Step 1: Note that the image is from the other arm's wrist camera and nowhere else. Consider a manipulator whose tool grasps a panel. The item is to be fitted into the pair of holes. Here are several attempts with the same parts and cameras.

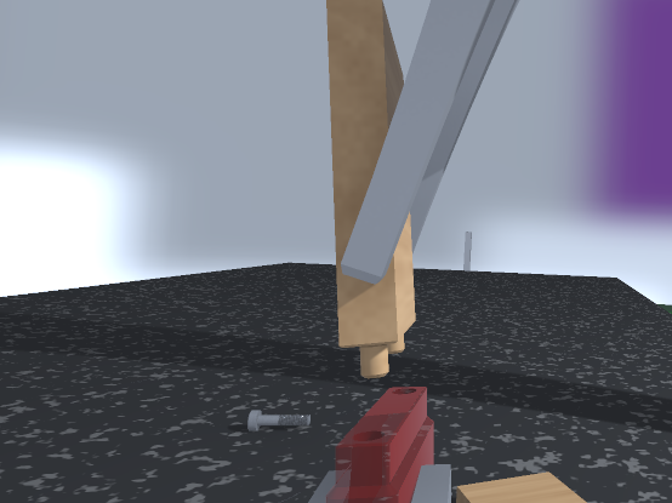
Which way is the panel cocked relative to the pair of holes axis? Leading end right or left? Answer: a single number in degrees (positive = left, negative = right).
-2.3

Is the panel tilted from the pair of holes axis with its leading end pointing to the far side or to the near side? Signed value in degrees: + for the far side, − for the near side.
-2.9

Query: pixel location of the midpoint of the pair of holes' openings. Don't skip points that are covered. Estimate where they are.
(388,410)

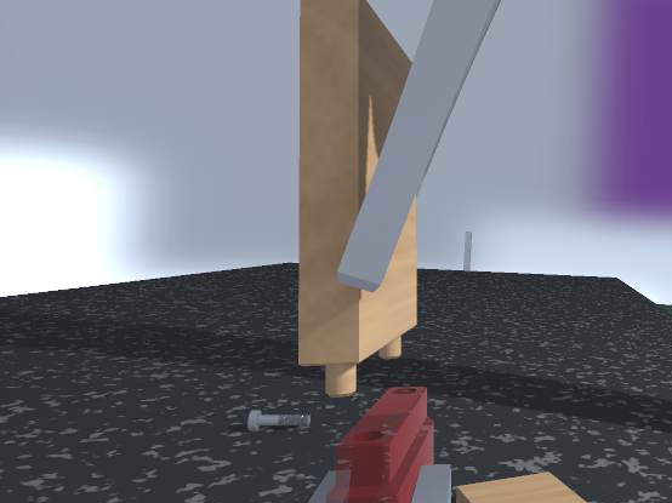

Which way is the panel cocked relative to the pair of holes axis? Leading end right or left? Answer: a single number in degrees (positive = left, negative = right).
0.0

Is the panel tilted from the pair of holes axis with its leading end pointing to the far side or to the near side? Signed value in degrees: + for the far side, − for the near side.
0.0

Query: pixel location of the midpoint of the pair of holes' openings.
(388,410)
